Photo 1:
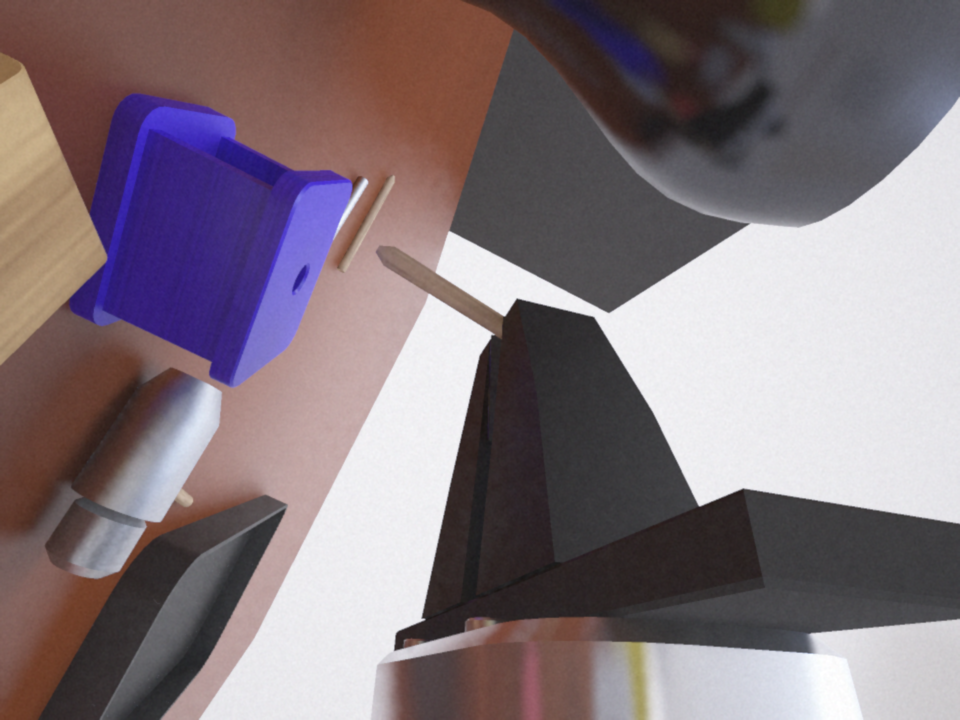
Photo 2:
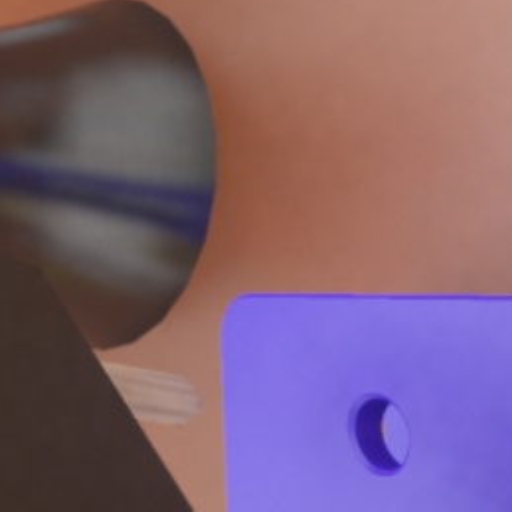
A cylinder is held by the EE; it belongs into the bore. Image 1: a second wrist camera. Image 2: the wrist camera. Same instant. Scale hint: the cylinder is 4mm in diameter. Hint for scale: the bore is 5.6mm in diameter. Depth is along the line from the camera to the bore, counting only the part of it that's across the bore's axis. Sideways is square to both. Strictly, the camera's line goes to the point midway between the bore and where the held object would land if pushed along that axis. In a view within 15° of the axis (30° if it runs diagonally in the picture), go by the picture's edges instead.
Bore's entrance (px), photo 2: (377, 433)
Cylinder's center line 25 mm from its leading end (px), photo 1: (492, 320)
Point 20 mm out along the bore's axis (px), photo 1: (400, 328)
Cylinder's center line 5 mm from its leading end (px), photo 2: (158, 397)
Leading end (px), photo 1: (377, 248)
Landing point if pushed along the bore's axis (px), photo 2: (278, 403)
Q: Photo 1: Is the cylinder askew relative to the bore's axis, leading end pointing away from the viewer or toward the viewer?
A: Toward
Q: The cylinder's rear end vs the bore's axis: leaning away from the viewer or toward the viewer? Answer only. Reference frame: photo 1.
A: Away
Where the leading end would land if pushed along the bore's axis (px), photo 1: (325, 222)
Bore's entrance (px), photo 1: (301, 279)
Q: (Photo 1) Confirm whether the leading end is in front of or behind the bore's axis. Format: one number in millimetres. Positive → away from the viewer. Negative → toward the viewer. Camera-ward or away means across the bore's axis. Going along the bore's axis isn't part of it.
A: -1.8
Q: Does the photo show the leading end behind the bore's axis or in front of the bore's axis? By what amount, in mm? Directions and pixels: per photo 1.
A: In front, 1.8 mm
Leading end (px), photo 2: (196, 403)
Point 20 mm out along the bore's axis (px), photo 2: (200, 437)
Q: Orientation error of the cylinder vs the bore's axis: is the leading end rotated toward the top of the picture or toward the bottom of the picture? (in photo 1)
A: Up
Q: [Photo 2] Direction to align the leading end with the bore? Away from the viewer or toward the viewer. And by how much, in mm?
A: Toward, 11.0 mm
